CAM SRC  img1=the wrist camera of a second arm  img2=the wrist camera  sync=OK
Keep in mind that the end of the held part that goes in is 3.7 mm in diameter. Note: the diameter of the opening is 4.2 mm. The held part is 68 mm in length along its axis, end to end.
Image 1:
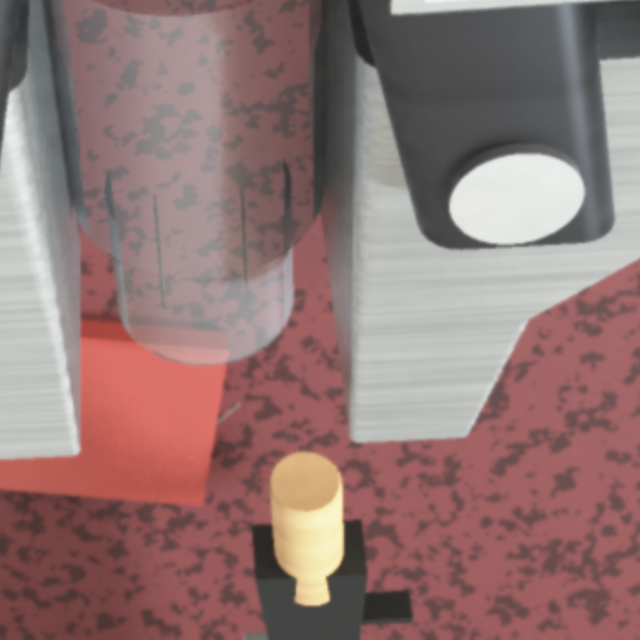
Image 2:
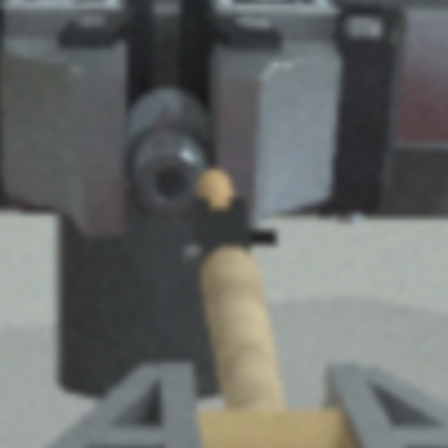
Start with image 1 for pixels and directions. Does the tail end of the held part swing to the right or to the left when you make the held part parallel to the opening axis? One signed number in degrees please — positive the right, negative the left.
-2

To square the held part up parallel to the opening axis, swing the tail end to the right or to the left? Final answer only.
Left

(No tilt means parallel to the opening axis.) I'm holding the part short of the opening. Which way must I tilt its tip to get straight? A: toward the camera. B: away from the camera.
B

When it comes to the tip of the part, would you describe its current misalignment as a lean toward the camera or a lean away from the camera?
Toward

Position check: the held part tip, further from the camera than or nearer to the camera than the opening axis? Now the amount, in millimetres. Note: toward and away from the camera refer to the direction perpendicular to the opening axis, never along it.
3.3 mm nearer

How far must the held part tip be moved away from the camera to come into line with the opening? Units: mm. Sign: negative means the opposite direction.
+3.3

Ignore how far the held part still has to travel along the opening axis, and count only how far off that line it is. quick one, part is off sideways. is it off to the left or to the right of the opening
to the right

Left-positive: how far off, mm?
-4.7 mm
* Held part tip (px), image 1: (305, 481)
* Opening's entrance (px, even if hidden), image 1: (204, 301)
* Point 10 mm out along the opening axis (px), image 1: (212, 421)
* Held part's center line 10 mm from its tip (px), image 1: (310, 572)
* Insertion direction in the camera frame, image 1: [-0.11, -0.71, -0.70]
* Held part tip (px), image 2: (212, 185)
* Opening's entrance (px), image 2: (170, 184)
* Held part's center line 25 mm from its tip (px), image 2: (231, 281)
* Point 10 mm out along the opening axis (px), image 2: (171, 211)
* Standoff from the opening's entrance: 10.9 mm
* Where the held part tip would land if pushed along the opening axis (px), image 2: (208, 158)
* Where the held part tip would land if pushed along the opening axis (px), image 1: (304, 351)

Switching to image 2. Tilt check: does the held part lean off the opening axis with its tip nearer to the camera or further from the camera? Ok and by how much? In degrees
4 degrees nearer

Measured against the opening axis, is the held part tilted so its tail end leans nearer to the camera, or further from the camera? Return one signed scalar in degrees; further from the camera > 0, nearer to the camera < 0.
+4
